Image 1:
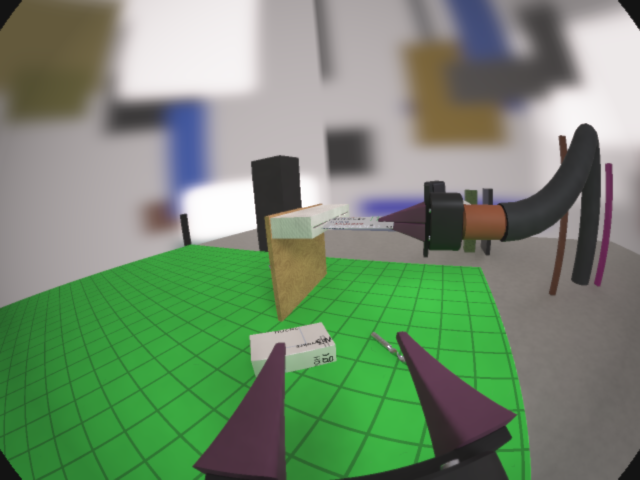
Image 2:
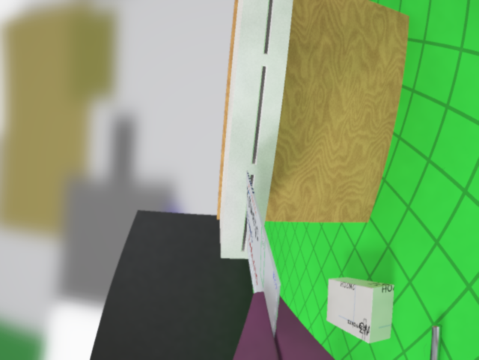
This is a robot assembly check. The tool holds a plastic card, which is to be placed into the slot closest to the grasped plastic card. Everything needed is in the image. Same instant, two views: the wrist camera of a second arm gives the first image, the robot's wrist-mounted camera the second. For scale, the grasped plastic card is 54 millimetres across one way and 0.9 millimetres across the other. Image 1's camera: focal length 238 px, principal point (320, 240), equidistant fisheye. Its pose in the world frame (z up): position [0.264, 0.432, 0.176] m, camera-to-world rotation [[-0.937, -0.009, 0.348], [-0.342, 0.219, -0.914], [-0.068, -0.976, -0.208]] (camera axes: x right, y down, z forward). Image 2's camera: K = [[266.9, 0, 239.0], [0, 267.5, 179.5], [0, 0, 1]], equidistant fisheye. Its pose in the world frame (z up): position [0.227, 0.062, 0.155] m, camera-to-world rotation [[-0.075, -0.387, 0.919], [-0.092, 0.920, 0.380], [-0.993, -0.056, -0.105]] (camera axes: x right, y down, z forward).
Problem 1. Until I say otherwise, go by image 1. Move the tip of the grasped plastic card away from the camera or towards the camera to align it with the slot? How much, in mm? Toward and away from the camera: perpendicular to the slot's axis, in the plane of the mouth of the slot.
5.6 mm towards

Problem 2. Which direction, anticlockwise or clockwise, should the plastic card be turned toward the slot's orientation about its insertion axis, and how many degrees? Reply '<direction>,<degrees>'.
clockwise,7

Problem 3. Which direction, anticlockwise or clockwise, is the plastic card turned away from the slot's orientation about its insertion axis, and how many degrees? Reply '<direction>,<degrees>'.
anticlockwise,7

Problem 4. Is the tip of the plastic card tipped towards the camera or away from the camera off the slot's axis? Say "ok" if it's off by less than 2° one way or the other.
ok
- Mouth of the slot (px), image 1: (321, 224)
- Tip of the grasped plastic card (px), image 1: (327, 222)
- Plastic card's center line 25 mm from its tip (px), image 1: (345, 222)
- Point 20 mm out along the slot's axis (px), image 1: (336, 224)
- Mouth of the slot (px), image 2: (247, 216)
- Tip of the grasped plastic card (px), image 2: (247, 213)
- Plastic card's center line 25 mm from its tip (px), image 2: (252, 237)
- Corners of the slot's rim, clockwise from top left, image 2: (250, 175), (253, 176), (244, 250), (241, 250)
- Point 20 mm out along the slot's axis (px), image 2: (251, 234)
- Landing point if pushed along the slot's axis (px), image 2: (246, 207)
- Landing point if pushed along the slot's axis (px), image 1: (322, 222)
